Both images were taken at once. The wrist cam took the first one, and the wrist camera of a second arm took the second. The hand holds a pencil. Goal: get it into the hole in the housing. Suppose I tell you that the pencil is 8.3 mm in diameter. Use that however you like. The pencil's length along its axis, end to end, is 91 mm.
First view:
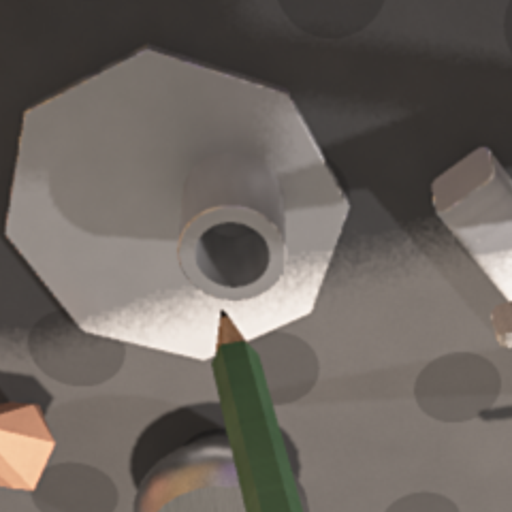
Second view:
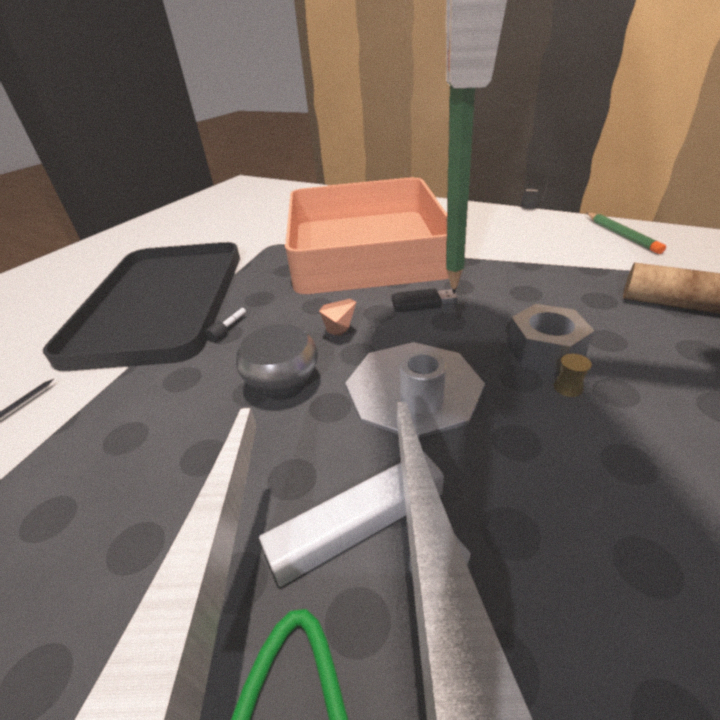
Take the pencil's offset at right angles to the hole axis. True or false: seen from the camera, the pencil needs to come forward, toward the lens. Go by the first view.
False
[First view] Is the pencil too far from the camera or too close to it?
Too close to the camera, by 12.2 mm.
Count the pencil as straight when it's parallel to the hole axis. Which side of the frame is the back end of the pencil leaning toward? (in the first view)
Right
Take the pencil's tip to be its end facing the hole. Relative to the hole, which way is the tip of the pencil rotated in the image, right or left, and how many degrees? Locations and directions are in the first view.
Left, 9 degrees
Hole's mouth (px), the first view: [232, 255]
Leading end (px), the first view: [222, 311]
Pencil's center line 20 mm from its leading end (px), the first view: [240, 379]
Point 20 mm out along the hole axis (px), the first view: [231, 307]
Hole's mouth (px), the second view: [423, 364]
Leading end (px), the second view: [453, 293]
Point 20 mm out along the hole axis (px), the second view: [424, 331]
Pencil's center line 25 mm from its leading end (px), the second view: [455, 243]
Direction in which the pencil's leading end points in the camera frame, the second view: [0.13, 0.66, 0.74]
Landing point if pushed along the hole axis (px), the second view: [448, 364]
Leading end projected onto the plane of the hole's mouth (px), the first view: [225, 202]
